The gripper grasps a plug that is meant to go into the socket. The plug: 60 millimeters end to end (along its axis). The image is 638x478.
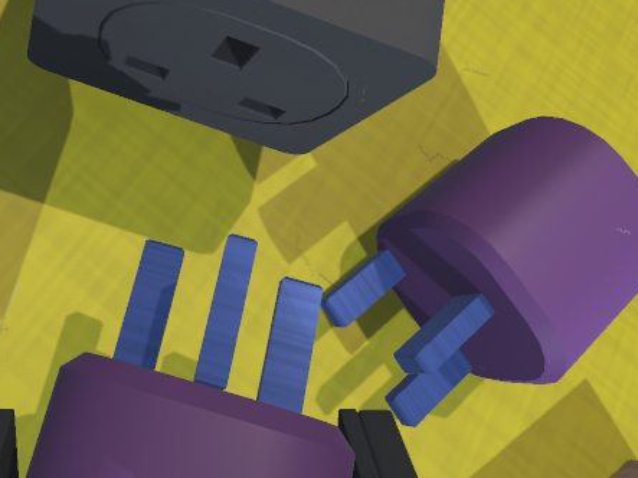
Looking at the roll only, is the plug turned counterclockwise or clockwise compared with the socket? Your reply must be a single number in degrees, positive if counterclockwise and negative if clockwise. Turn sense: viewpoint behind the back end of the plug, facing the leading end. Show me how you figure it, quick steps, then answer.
Across its leading end, its midline runs from [144, 227] to [333, 278]
Matched to the socket, that would run from [146, 222] to [325, 281]
So it's rolled about 15° counterclockwise
Final answer: 15
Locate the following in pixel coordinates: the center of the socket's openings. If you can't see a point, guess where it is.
[219, 70]
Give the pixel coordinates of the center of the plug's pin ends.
[237, 252]
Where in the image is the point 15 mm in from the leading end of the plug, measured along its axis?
[212, 359]
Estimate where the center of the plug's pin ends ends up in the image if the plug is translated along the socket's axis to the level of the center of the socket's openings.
[275, 80]
